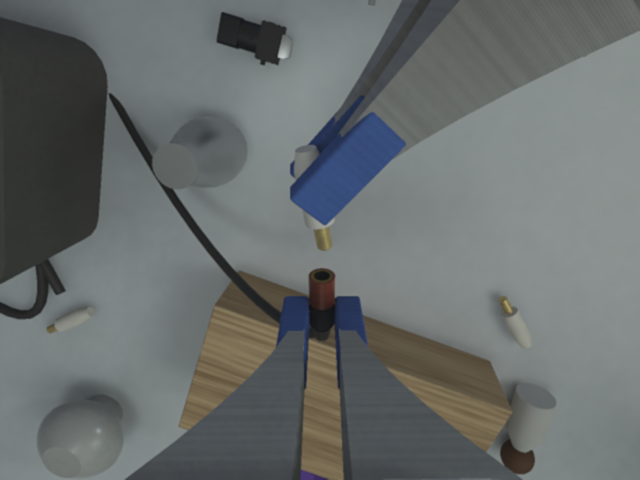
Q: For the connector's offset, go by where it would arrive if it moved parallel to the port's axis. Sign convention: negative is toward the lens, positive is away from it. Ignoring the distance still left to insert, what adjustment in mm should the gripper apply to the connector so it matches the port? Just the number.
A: -2

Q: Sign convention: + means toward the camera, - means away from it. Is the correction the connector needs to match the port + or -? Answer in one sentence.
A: The correction is +.

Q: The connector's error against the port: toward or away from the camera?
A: Away

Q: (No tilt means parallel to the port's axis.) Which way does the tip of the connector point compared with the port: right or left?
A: Right

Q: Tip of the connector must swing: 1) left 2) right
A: 1

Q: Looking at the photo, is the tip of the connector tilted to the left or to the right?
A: To the right.

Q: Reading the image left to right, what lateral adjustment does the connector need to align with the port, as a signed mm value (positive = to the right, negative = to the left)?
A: -1 mm

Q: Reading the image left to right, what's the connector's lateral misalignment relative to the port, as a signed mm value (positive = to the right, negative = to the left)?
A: +1 mm
